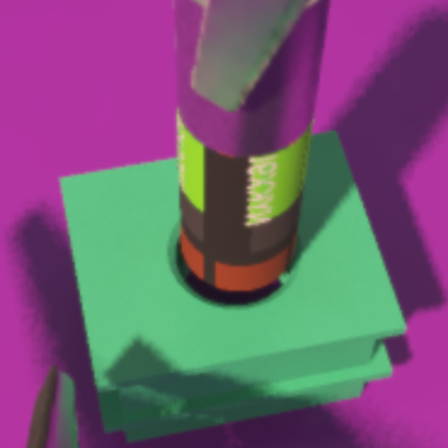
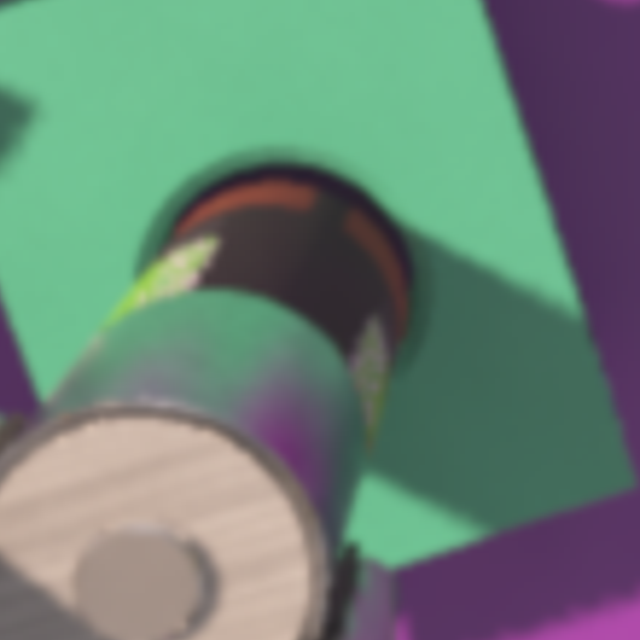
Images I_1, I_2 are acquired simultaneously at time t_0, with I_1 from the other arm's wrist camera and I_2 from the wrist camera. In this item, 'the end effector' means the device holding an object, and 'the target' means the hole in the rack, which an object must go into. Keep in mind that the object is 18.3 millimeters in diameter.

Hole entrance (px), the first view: [234, 250]
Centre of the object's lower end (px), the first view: [237, 241]
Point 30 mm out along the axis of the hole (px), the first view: [239, 137]
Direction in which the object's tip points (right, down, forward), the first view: [0.01, 0.52, 0.85]
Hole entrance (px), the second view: [284, 291]
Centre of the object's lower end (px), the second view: [280, 305]
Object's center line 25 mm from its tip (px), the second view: [239, 387]
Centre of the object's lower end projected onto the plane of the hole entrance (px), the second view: [282, 297]
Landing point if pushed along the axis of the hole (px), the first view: [237, 251]

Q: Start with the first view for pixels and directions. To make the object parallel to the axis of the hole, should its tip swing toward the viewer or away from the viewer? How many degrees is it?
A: 3 degrees toward

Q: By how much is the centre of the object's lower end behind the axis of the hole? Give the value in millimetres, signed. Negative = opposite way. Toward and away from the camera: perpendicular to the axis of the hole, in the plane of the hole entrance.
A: -0.2

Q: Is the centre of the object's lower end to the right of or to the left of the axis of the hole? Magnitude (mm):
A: 0.5 mm right

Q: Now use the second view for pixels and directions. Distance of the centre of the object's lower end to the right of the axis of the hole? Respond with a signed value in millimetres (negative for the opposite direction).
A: -0.2
